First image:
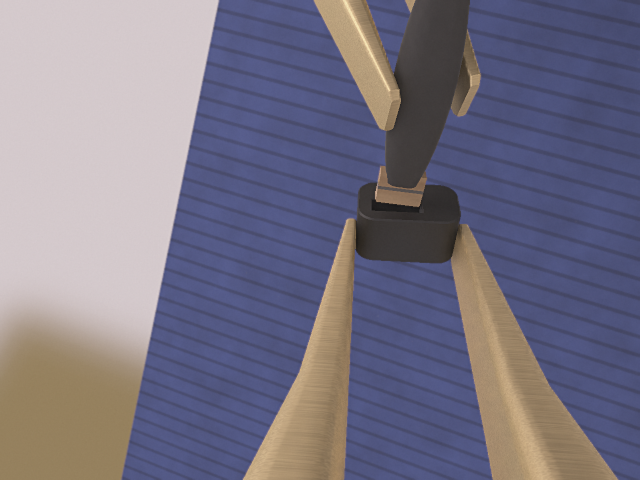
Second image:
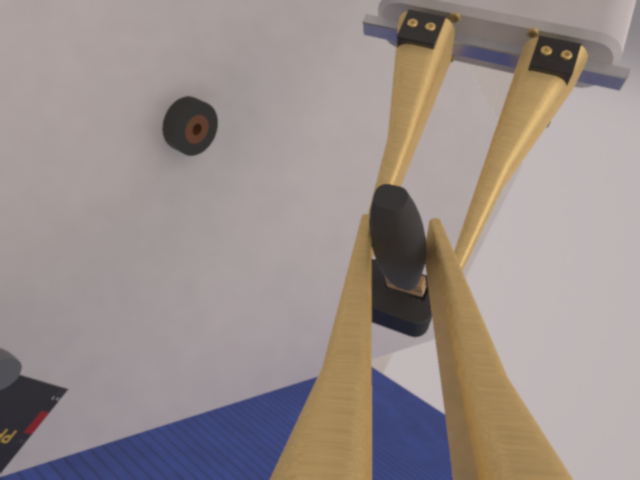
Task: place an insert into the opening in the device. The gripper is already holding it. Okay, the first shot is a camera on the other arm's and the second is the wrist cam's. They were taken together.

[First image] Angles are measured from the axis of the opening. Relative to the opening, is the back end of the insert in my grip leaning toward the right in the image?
Yes
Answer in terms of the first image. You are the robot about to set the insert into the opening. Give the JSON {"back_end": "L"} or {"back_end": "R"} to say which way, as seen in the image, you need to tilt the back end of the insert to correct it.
{"back_end": "L"}
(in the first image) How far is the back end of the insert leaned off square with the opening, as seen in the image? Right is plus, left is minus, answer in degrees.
5.5°
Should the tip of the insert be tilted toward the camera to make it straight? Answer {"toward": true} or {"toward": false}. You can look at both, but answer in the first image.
{"toward": false}
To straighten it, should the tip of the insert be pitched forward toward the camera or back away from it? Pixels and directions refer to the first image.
The tip should be pitched back away from the camera.
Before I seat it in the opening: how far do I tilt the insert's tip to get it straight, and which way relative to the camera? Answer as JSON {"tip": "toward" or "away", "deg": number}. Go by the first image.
{"tip": "away", "deg": 4.3}
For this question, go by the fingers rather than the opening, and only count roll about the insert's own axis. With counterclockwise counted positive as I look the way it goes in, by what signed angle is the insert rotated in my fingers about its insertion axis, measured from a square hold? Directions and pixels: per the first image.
-17.6°
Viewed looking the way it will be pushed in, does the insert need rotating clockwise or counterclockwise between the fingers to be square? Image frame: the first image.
counterclockwise
